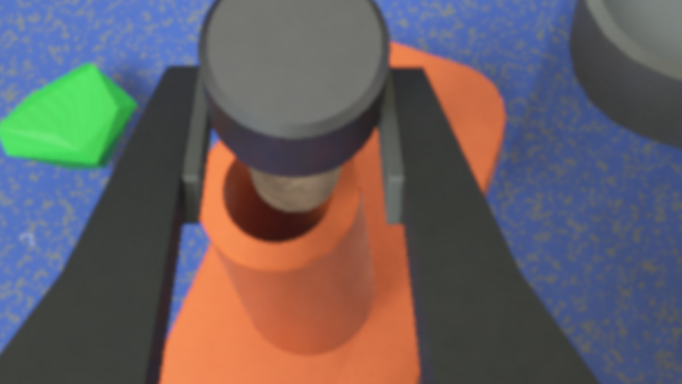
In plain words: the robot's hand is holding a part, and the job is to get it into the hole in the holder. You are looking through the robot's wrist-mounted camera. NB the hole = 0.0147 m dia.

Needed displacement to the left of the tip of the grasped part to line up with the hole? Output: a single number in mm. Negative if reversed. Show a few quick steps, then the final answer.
Lower end at (295, 168), hole at (277, 188)
Gap along the axis ≈ 7.5 mm
Pushed straight in, it lands at (301, 188)
Its miss has a component of 22.4 px to the right
Scale that way ≈ 7.68 px/mm
Offset = 22.4 / 7.68 = 2.9 mm
=> 2.9
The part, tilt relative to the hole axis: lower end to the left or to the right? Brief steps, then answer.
Lower end at (295, 168)
30 mm back along its center line: (294, 73)
If it were straight, that would be at (268, 68)
The difference has a component of 23.6 px to the right
At about 9.52 px/mm, that's 23.6 / 9.52 = 2.5 mm
Its rear end leans asin(2.5 / 30) = 5° that way, so its lower end points to the left
=> left
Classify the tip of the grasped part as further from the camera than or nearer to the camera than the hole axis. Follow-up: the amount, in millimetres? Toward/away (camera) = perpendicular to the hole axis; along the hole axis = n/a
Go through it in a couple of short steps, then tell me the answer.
Lower end at (295, 168), hole at (277, 188)
Gap along the axis ≈ 7.5 mm
Pushed straight in, it lands at (301, 188)
Its miss has a component of 7.4 px nearer to the camera
Scale that way ≈ 7.29 px/mm
Offset = 7.4 / 7.29 = 1.0 mm
=> nearer, 1.0 mm
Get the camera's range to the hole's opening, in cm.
17.1 cm
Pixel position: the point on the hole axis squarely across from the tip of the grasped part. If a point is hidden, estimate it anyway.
(271, 168)
